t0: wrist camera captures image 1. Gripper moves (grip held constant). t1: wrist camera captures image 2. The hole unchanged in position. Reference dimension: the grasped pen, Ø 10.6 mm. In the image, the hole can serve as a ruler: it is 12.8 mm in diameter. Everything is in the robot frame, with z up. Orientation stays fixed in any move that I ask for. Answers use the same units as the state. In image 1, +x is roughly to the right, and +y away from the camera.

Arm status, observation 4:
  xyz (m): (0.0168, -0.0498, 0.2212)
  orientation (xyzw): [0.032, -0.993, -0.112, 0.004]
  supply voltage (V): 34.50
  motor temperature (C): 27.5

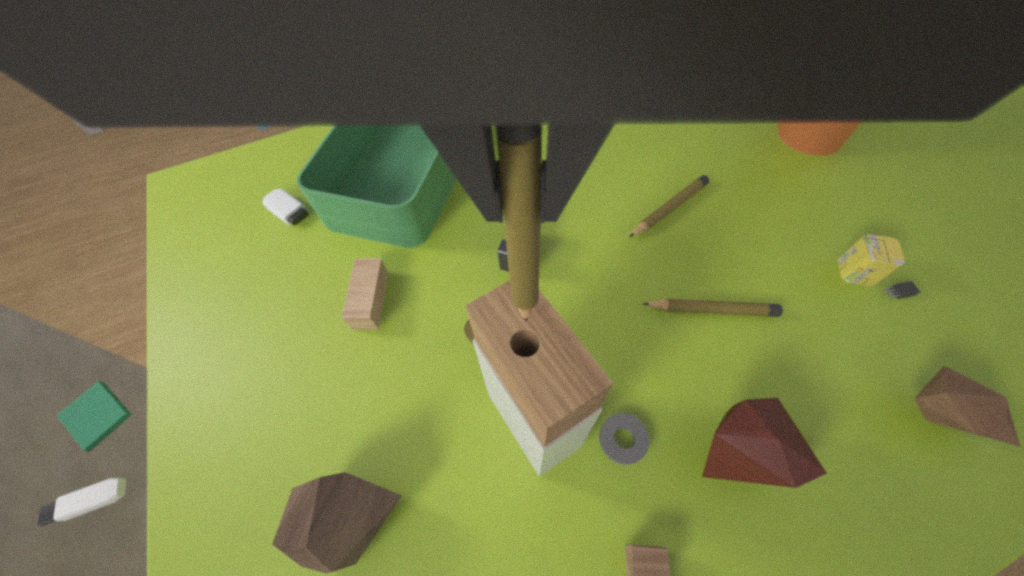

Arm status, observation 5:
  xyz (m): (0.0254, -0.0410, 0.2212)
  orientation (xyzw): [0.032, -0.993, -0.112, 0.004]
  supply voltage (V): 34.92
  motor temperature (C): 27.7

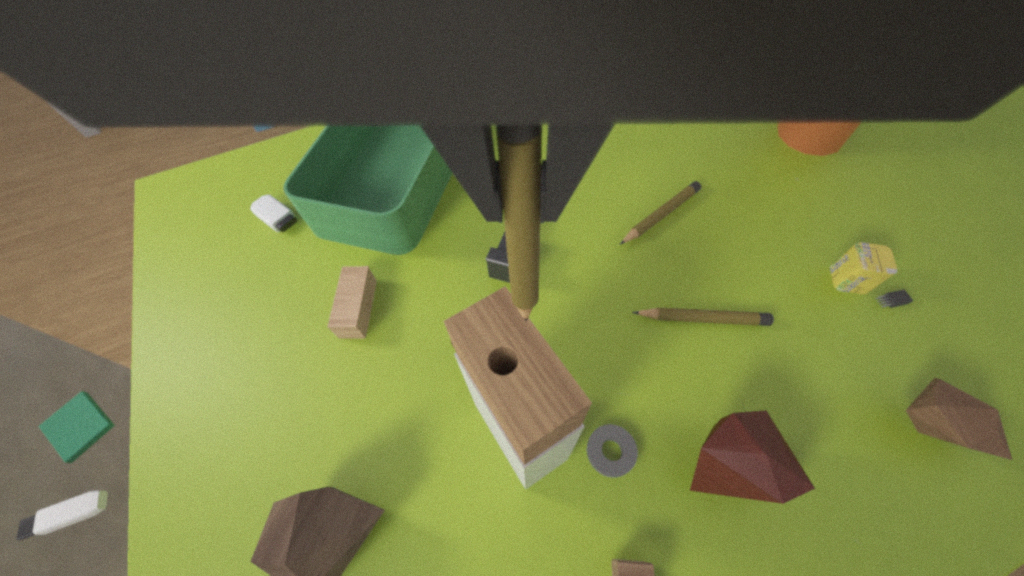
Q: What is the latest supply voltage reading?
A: 34.92 V
